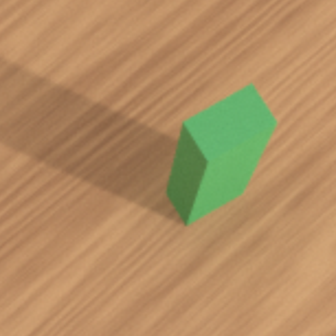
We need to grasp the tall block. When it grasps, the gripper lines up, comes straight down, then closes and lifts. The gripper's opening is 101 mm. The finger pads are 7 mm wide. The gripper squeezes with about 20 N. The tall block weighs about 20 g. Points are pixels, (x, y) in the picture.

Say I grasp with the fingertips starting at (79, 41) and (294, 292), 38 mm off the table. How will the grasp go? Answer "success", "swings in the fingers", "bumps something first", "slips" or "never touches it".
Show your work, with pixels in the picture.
Way in: clear.
The fingers overlap it by 39 mm from their tips.
Width at the pads: 15 mm
Once gripped, the pads press on it head-on.
Weight: about 20 g
Center of mass: (215, 161), 9 mm horizontally from the middle of where it's gripped
The pads can hold that.
Answer: success
